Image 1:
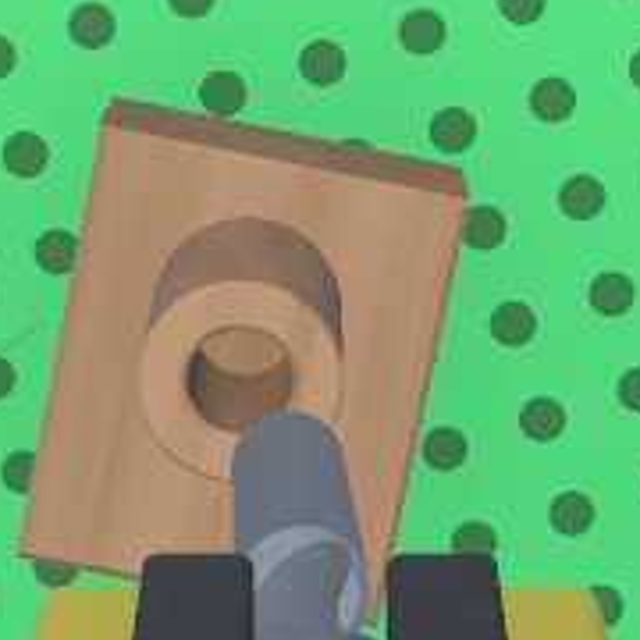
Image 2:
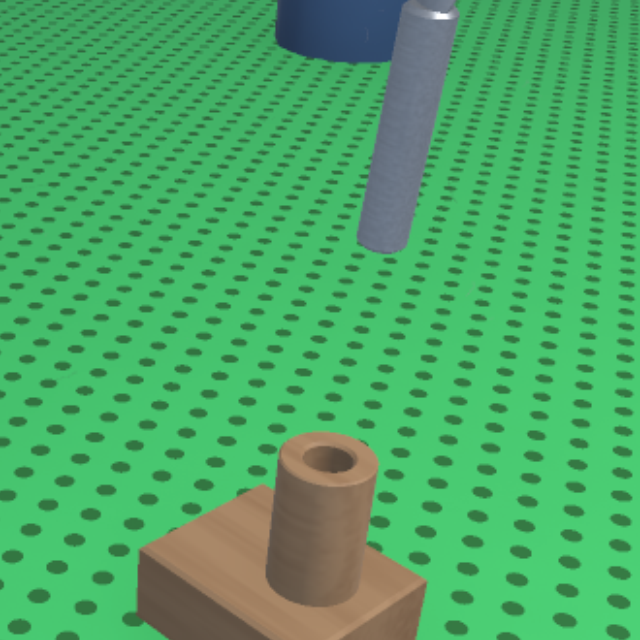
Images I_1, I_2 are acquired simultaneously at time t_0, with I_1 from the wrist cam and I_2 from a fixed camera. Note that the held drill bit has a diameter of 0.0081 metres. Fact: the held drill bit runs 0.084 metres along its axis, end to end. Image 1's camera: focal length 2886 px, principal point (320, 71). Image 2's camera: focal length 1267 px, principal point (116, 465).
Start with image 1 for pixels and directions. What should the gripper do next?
Swing the held drill bit's tail end 2 deg left and 4 deg toward the bottom of the picture, pivoting on its leading end. Move the held drill bit 4.7 mm left and 6.1 mm toward the bottom of the picture. Then slide it straight in.
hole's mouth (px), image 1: (239, 383)
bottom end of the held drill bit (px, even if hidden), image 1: (287, 463)
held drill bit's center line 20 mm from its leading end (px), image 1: (295, 528)
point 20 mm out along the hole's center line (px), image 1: (232, 448)
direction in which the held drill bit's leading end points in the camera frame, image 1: [-0.04, -0.07, 1.00]
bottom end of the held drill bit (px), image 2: (380, 244)
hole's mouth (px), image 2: (328, 456)
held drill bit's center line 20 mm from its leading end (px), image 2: (406, 123)
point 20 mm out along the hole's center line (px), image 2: (341, 360)
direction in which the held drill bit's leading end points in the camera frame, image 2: [-0.06, 0.79, 0.61]
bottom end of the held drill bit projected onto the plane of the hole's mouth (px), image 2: (346, 479)
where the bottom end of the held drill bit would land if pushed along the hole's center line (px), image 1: (293, 315)

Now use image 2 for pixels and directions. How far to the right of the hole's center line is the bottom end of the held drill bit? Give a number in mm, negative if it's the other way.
+3.6

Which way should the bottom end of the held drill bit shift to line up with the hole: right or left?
left
